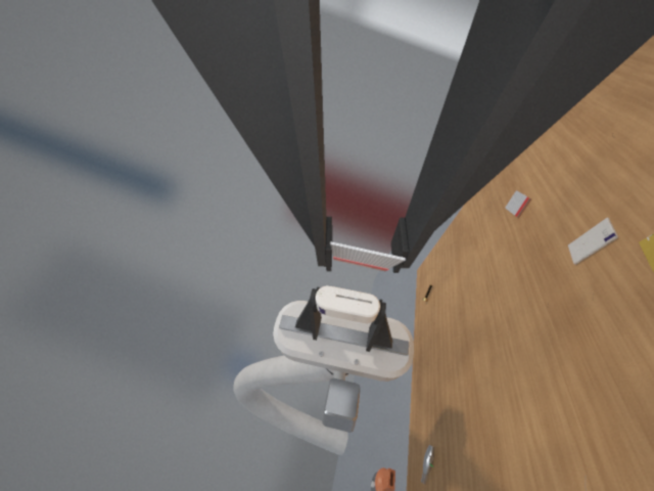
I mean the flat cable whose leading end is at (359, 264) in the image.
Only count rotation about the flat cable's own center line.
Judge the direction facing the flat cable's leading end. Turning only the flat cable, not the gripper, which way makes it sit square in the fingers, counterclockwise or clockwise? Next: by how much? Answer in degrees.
Clockwise, 12°
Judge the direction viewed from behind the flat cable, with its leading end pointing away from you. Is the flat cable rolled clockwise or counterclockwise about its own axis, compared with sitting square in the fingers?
Clockwise
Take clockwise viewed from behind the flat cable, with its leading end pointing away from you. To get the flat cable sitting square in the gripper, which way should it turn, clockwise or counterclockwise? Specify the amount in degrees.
Counterclockwise, 12°
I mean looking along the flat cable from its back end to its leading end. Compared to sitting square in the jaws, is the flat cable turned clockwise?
Yes
